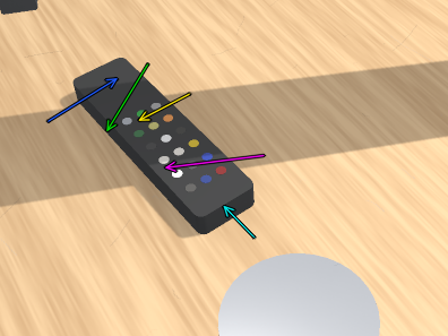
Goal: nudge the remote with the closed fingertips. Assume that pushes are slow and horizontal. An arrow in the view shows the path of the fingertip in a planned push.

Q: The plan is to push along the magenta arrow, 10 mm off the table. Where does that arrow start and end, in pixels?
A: From [263, 155] to [166, 167]

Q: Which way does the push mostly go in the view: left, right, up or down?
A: left

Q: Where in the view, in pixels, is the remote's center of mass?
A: [158, 138]

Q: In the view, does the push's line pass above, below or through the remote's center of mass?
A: Below it

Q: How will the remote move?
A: It slides, and turns clockwise by about 25° (seen from above).
